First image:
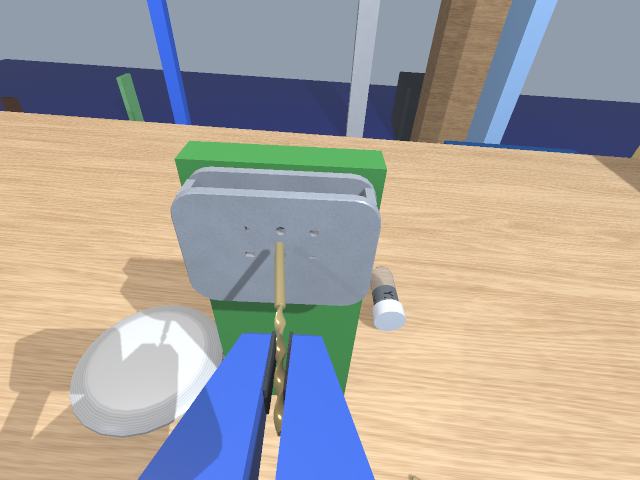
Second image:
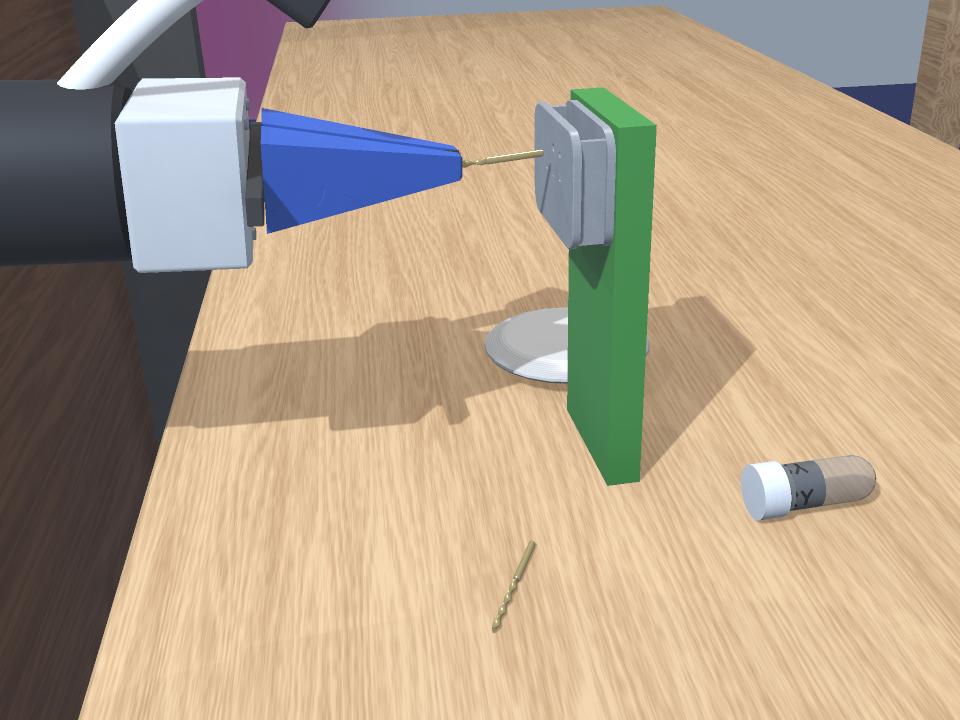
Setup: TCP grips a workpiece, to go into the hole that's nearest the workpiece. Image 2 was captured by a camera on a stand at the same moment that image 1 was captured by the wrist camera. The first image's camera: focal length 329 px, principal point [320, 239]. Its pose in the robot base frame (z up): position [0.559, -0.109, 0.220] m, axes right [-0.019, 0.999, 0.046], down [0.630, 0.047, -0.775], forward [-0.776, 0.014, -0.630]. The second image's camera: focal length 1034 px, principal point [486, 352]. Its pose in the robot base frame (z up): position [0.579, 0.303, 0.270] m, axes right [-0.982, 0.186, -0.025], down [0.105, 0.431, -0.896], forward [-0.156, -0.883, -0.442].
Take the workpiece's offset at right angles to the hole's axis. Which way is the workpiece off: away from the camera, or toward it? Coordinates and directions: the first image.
away

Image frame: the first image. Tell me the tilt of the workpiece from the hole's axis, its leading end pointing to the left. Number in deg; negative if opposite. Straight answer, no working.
7.0

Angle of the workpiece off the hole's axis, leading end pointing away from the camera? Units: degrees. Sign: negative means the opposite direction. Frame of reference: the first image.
-0.6

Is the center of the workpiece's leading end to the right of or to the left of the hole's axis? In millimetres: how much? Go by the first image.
0.4 mm right
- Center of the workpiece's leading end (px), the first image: [279, 244]
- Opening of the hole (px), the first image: [280, 231]
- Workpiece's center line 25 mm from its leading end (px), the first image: [279, 306]
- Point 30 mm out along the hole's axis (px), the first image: [268, 300]
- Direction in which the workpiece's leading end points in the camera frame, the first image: [-0.10, -0.66, 0.75]
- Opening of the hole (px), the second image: [553, 147]
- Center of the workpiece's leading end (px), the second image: [542, 152]
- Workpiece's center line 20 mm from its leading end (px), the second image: [498, 159]
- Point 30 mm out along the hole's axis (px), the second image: [484, 152]
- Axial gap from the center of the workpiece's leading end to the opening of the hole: 4.7 mm
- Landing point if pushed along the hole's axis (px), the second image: [553, 152]
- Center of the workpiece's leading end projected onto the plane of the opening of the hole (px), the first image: [281, 235]

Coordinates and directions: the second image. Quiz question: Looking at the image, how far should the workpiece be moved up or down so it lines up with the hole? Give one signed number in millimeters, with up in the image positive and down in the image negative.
+1.9 mm

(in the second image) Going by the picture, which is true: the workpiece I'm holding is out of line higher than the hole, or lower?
lower
